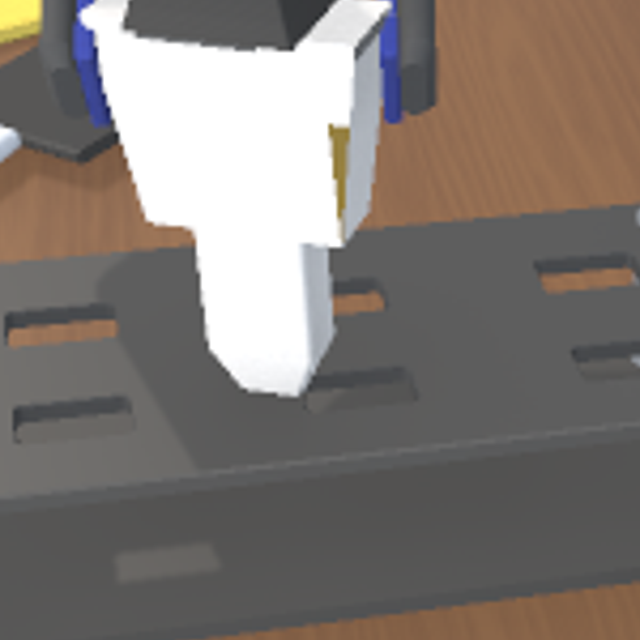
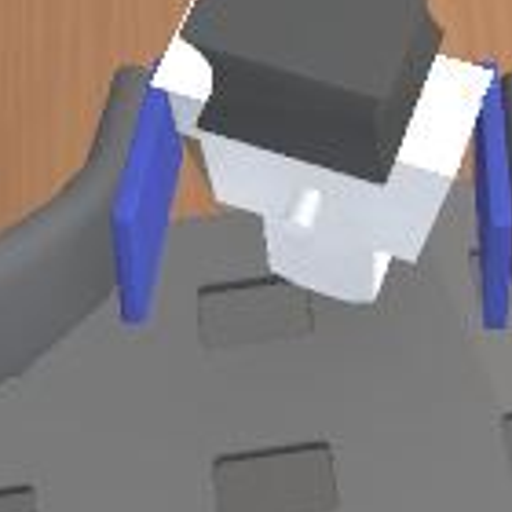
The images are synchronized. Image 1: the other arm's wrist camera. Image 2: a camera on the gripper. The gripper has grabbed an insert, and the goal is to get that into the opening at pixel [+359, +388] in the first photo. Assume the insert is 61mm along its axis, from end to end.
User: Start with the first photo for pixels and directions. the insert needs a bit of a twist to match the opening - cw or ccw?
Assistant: ccw
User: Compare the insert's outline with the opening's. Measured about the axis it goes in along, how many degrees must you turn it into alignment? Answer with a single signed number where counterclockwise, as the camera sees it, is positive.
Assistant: +28 degrees
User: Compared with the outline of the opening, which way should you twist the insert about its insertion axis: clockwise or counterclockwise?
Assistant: Twist it counterclockwise.
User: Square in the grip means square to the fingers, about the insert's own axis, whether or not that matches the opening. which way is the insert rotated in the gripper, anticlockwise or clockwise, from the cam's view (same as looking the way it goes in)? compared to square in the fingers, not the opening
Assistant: clockwise
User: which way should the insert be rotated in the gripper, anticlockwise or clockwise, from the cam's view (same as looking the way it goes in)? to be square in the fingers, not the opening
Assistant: anticlockwise
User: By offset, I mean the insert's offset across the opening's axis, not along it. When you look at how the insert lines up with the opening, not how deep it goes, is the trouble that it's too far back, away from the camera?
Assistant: No
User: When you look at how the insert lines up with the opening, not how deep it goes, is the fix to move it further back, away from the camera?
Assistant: Yes
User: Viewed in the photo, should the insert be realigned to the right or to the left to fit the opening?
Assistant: Right
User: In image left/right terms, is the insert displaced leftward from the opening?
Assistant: Yes
